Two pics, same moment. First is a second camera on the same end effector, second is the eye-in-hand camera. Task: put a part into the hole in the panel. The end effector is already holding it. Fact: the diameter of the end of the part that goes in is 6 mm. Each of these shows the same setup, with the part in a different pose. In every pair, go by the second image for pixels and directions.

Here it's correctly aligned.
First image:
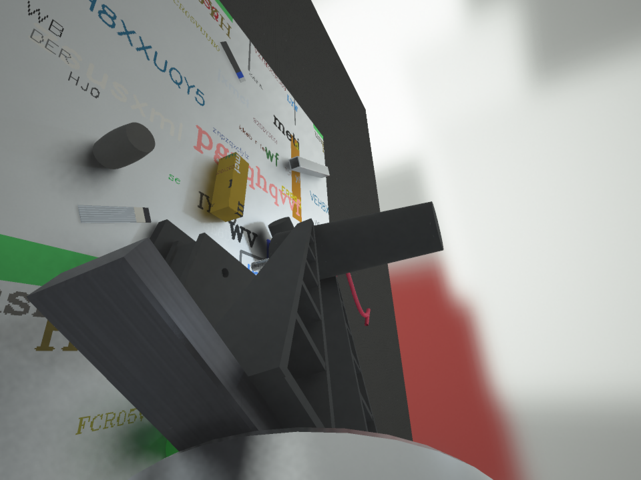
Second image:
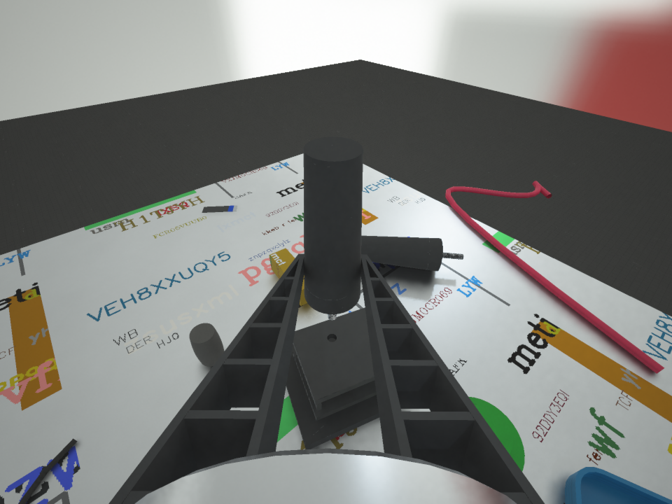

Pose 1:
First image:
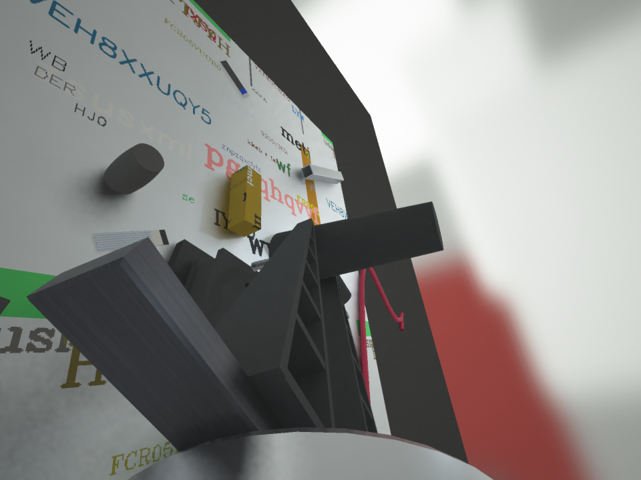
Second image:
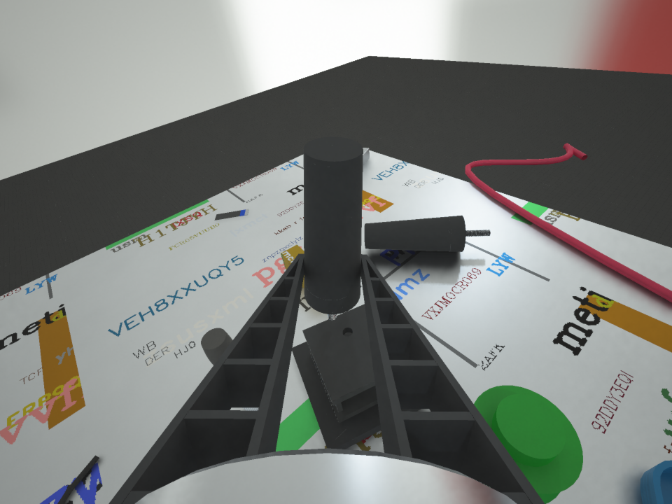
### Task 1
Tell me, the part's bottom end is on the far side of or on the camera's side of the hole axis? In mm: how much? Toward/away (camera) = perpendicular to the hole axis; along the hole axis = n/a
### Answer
far side, 8.9 mm
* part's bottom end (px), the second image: (332, 316)
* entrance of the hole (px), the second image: (347, 331)
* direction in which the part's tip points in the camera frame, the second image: [-0.01, 0.75, 0.66]

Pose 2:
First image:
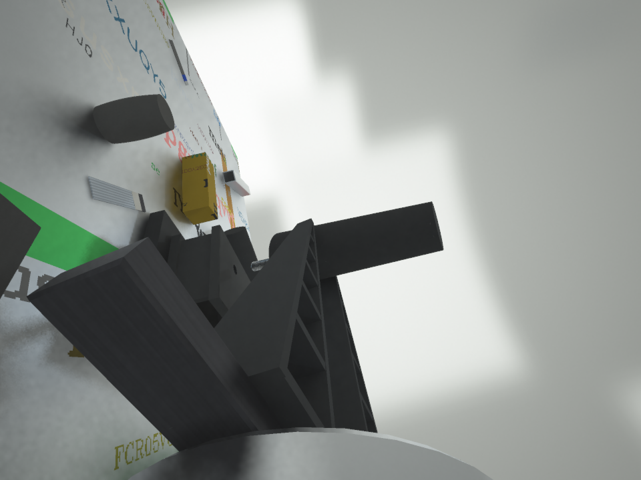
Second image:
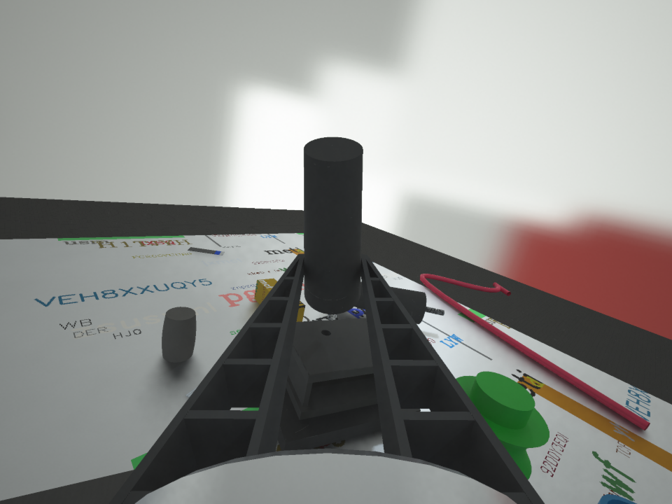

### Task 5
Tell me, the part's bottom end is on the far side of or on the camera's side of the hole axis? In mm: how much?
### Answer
far side, 2.1 mm
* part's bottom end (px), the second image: (332, 316)
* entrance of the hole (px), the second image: (326, 332)
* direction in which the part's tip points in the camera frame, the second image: [-0.01, 0.75, 0.66]

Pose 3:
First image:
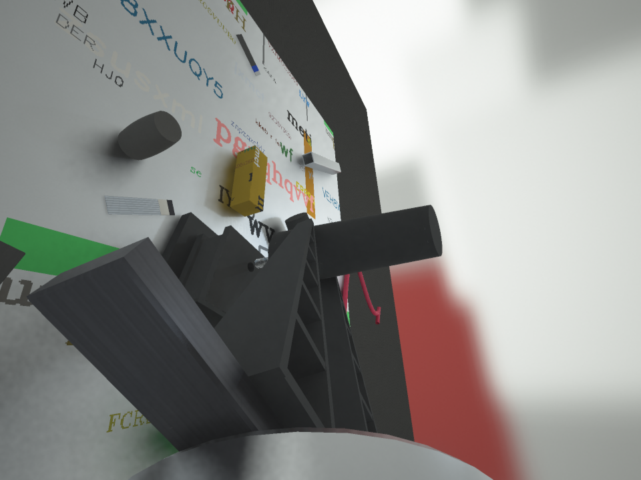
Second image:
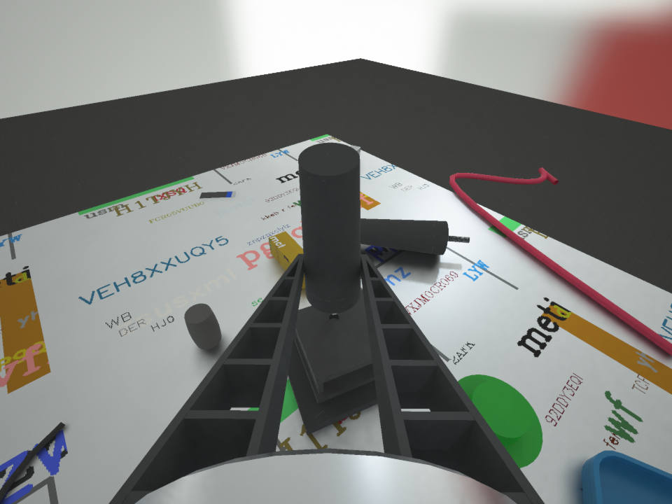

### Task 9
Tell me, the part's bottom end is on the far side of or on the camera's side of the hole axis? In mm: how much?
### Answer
far side, 2.1 mm
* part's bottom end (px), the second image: (333, 310)
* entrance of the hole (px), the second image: (334, 317)
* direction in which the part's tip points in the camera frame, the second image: [0.01, 0.68, 0.74]

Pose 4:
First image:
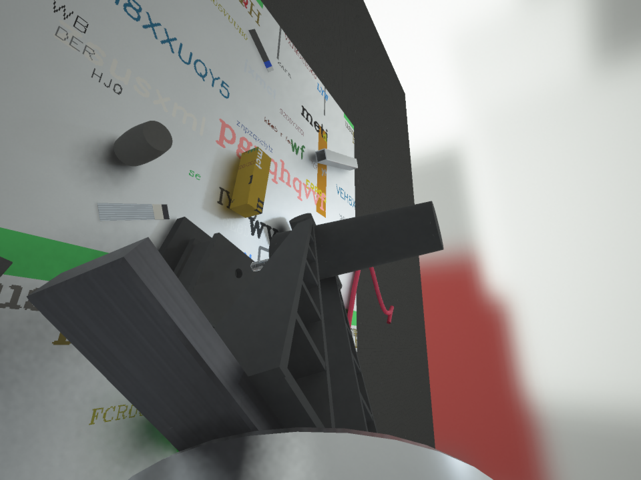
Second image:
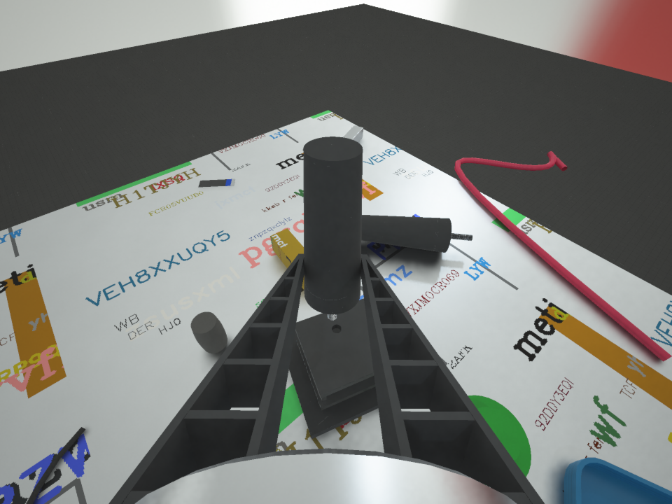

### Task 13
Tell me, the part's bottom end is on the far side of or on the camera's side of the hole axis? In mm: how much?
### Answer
far side, 0.4 mm
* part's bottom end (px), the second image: (332, 316)
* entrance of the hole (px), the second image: (336, 328)
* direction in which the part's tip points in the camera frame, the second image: [-0.01, 0.75, 0.66]
